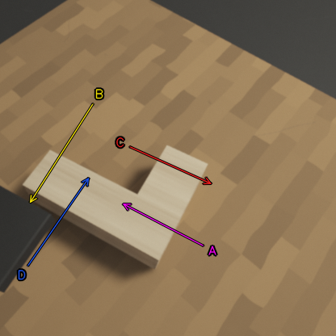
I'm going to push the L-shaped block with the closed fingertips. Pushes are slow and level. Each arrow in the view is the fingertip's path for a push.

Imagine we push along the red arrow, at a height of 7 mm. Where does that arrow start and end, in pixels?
From (130, 146) to (210, 183)

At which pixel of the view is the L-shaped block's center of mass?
(122, 201)

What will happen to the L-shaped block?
It slides, and turns clockwise by about 40° (seen from above).
